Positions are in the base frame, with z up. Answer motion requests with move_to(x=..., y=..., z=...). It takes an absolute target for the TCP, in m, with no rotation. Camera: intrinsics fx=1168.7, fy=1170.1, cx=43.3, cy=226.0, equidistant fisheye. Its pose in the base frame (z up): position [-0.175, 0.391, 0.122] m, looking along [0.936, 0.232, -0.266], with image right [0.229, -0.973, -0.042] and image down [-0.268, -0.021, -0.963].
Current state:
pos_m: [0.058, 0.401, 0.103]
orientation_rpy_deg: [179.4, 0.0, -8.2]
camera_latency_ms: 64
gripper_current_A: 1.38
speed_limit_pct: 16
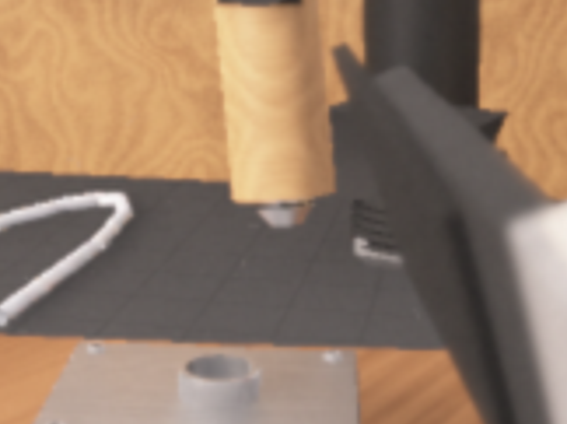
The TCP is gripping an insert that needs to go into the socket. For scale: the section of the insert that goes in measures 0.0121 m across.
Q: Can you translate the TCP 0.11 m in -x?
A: move_to(x=-0.052, y=0.401, z=0.103)
